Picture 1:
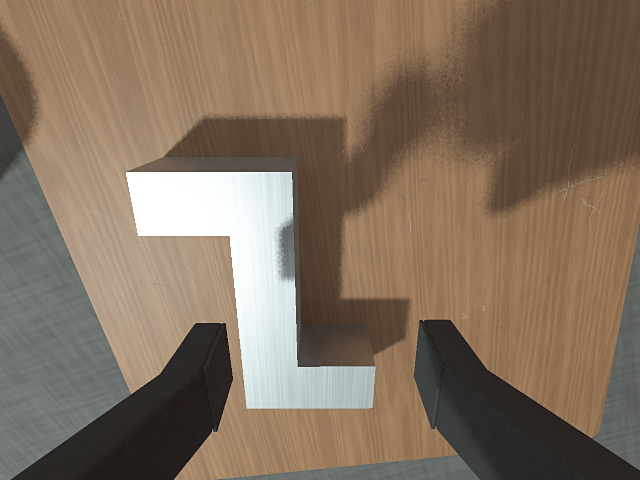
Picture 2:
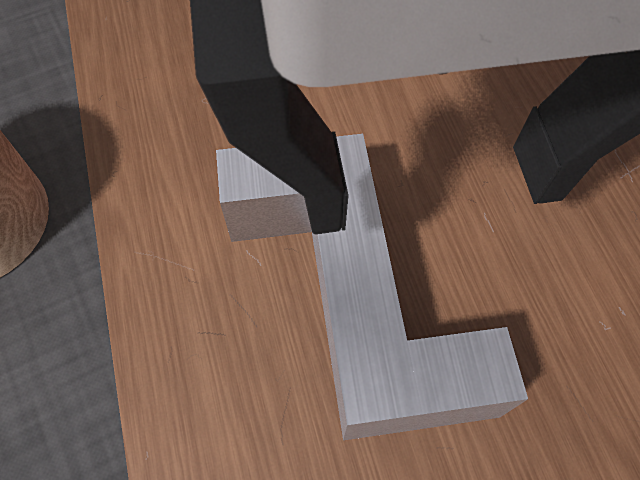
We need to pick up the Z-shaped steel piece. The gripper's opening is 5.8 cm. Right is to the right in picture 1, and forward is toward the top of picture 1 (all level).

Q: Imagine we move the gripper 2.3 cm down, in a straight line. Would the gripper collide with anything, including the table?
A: No.
